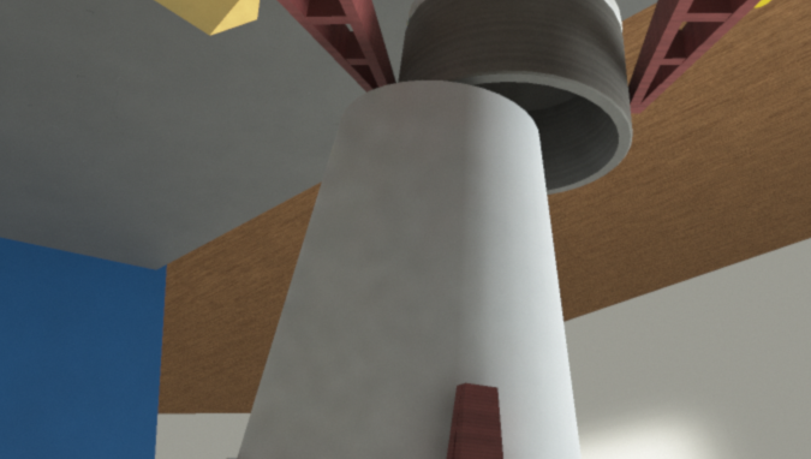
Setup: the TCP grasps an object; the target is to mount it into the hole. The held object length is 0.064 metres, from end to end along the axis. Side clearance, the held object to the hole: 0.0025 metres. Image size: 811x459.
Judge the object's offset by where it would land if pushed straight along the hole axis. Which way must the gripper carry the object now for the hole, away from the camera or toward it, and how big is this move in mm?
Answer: Away from the camera, 5.1 mm.
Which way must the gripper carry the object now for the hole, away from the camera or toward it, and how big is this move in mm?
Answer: Away from the camera, 5.1 mm.
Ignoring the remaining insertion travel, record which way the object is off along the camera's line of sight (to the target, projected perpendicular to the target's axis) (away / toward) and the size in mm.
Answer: Toward, 5.1 mm
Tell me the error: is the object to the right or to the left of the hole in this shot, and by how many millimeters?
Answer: To the left, 15.1 millimeters
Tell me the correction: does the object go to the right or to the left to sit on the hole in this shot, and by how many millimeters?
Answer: To the right, 15.1 millimeters
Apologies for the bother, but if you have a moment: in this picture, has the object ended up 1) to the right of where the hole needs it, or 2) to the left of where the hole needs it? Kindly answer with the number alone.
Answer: 2
